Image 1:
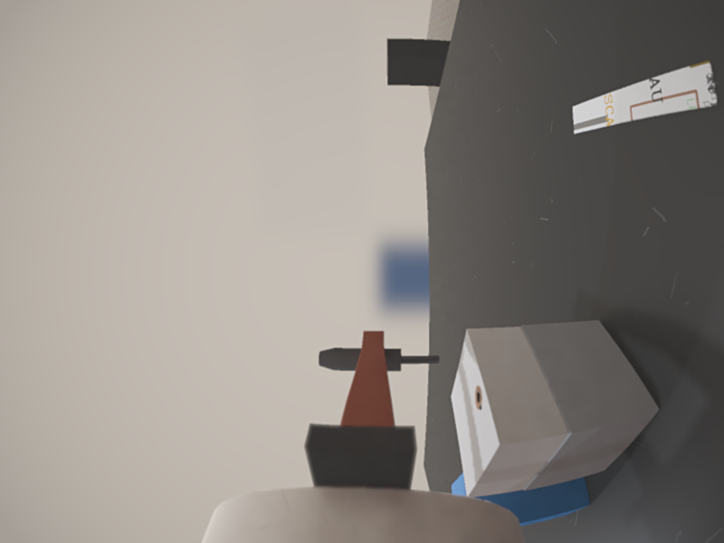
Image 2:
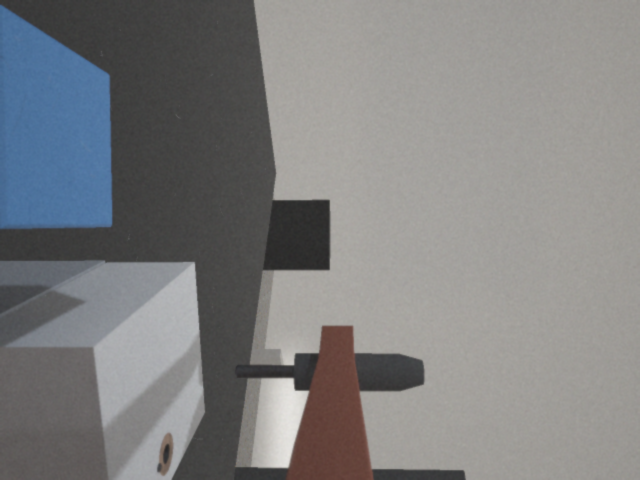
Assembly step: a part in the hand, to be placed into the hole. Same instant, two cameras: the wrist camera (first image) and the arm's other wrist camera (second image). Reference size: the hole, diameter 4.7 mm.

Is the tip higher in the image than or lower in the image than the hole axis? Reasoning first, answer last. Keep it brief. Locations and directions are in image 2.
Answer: Tip at (236, 371), hole at (166, 453)
Gap along the axis ≈ 11.5 mm
Pushed straight in, it lands at (198, 371)
Its miss has a component of 82.3 px up in the image
Scale that way ≈ 3.87 px/mm
Offset = 82.3 / 3.87 = 21.3 mm
Answer: higher
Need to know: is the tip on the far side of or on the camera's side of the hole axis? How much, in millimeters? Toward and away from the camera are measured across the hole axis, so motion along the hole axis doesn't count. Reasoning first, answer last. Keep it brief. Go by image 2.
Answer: Image 2: tip at (236, 371), hole at (166, 453)
Image 1: tip at (439, 359), hole at (478, 397)
Let g be the gap along the axis, d the offset away from image 2's camera, and s the offset downward in image 2
s ≈ -21.3 mm
In image 2 it looks 17.2 mm out along the axis: 0.95 g + 0.32 d + 0.03 s = 17.2
In image 1 it looks -19.0 mm across the axis (down is positive): -0.99 d - 0.11 s = -19.0
Solving: g = 11.5 mm, d = 21.6 mm
Answer: 21.6 mm to the far side
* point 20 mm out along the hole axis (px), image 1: (428, 399)
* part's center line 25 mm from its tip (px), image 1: (385, 360)
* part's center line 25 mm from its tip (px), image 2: (318, 371)
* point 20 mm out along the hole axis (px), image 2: (246, 454)
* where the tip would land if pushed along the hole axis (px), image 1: (462, 358)
